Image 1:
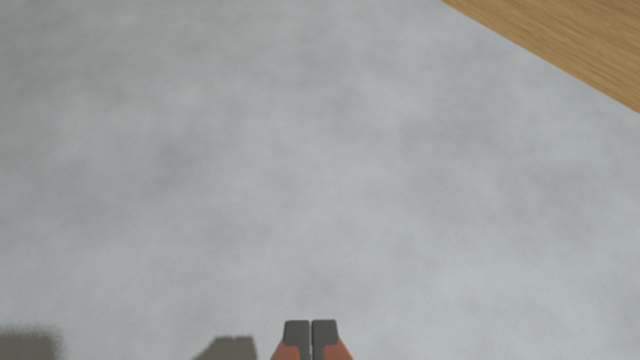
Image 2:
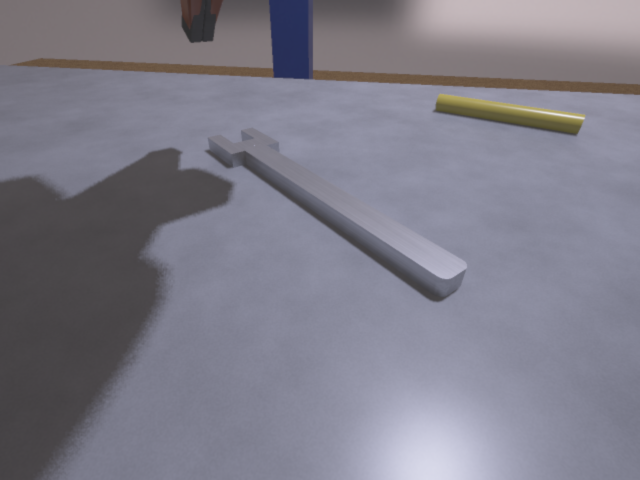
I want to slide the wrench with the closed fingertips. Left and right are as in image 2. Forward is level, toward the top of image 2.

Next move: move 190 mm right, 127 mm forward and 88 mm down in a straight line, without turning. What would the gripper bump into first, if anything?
The table
